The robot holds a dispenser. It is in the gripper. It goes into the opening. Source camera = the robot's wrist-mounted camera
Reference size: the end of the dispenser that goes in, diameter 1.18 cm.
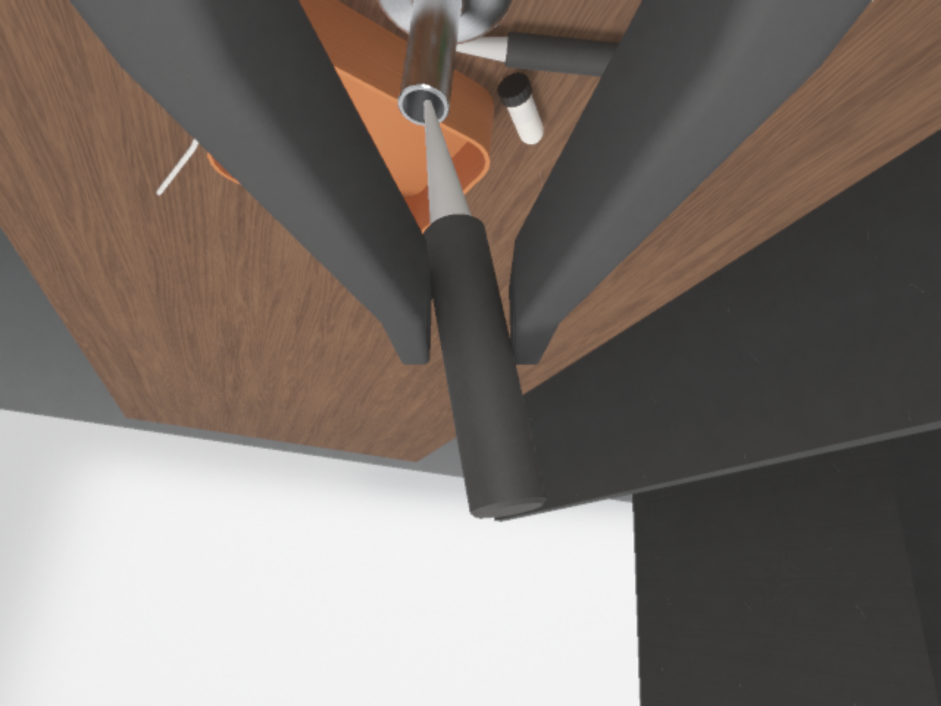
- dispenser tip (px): (427, 102)
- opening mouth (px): (423, 107)
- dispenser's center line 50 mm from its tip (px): (456, 245)
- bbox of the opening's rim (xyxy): [402, 89, 444, 123]
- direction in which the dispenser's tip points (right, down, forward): [-0.18, -0.91, 0.39]
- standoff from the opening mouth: 0.4 mm
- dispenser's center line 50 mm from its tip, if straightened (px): (407, 247)
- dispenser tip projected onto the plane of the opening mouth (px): (427, 101)
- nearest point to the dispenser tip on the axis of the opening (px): (423, 108)

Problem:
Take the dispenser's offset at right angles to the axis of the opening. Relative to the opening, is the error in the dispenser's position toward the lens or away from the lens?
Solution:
Toward the lens

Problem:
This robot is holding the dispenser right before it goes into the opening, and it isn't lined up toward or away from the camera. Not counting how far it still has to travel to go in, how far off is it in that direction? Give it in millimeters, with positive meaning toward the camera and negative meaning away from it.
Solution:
+2.3 mm

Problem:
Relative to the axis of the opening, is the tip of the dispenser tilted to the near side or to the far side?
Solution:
far side

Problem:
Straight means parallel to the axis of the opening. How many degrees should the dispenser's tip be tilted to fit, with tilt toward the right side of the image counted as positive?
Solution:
14.1°

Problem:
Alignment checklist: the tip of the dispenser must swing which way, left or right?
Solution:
right
